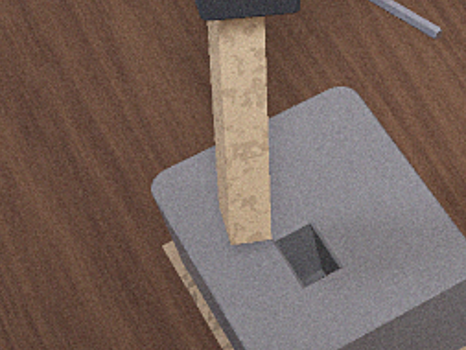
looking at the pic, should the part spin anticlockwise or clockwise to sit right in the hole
anticlockwise
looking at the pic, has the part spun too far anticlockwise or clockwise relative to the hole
clockwise
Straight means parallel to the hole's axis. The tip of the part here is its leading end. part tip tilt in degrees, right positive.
-12.2
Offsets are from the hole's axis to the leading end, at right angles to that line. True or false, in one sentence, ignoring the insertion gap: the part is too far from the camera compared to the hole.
True, it is too far from the camera.
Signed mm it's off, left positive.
11 mm
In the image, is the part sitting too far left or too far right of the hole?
Left
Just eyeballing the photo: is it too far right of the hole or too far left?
It's too far left.
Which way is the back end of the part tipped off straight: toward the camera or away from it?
The back end is tipped away from the camera.
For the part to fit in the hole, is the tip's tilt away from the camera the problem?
No
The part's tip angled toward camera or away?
toward
